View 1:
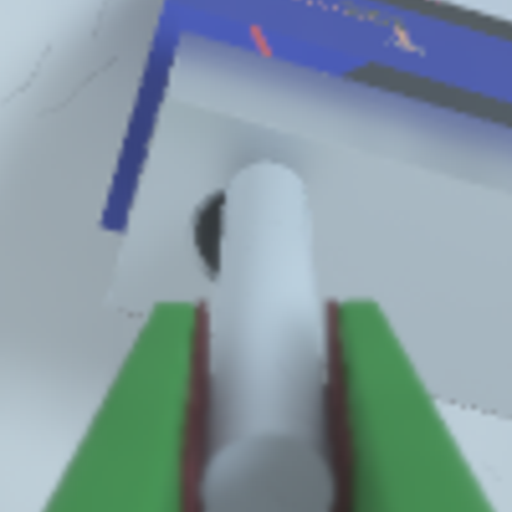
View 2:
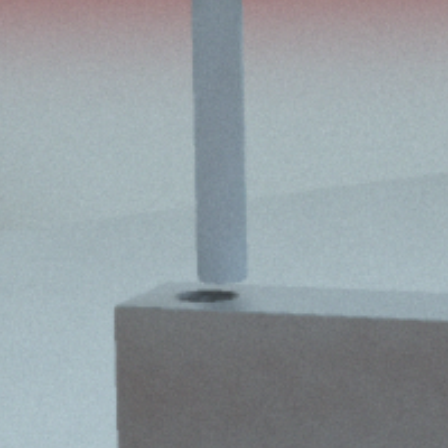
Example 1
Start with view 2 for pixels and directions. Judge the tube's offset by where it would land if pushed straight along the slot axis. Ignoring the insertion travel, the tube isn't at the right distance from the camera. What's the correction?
Bring it closer to the camera.

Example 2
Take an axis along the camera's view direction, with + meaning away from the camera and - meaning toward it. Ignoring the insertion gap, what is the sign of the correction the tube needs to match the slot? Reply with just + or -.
-

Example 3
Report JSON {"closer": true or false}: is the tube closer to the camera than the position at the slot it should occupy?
{"closer": false}

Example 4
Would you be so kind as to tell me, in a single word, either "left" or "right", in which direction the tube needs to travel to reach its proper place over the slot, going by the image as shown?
left

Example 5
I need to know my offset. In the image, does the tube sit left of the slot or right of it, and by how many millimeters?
Right of it, 3.6 mm

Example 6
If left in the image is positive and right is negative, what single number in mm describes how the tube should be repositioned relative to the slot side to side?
+3.6 mm
